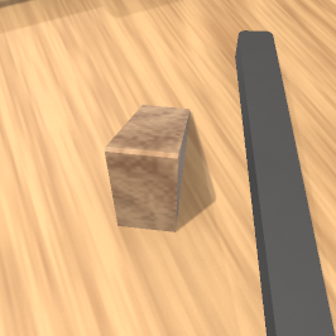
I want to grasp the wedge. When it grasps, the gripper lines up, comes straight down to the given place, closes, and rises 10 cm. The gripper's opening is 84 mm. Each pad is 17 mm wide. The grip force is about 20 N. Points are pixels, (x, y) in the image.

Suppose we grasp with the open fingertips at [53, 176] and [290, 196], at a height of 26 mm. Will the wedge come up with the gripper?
Yes.
